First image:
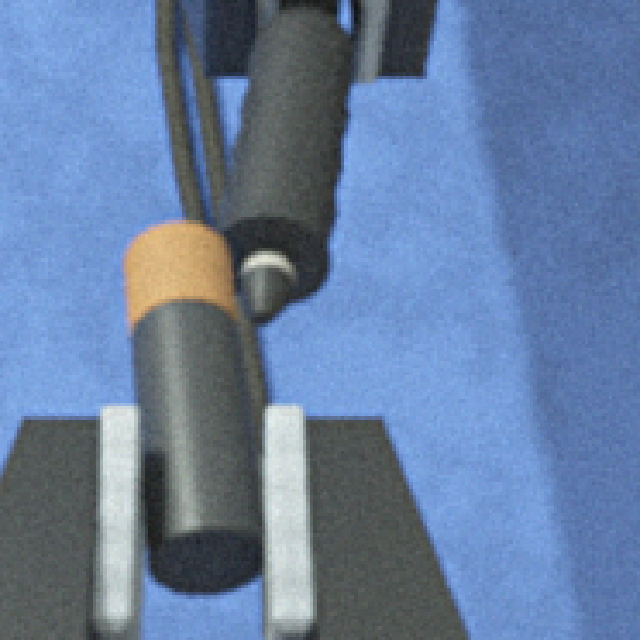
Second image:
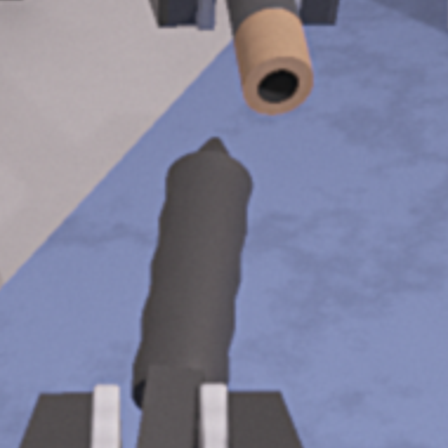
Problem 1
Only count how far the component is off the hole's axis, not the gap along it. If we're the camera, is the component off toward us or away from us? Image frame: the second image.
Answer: away from us
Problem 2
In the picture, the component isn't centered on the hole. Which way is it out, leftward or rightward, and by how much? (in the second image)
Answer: Leftward, 7.0 mm
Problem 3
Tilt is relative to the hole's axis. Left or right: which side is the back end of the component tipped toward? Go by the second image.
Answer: Left
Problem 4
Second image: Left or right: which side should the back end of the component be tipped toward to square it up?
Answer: Right
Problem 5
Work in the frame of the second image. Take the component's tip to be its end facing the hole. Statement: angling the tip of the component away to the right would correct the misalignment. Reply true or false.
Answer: false
